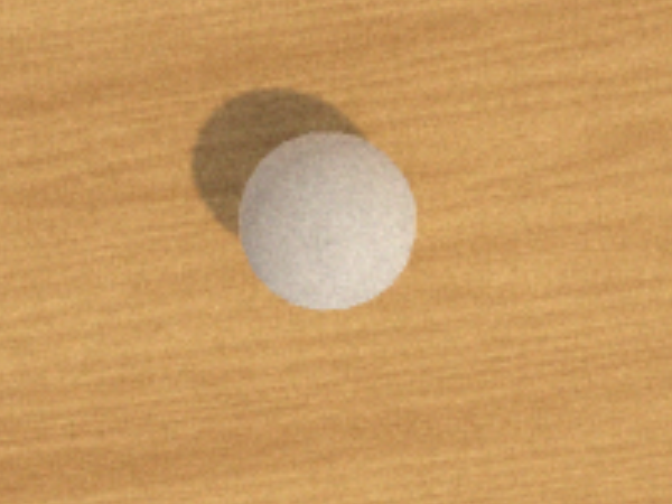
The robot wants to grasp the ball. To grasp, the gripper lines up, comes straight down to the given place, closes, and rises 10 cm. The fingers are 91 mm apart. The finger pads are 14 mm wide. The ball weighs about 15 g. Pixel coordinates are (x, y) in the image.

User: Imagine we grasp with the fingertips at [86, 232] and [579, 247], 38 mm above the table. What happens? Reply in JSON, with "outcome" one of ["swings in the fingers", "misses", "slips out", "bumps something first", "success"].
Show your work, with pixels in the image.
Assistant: Way in: clear.
Between the pads: nothing. They close 2 mm short of it.
Answer: {"outcome": "misses"}
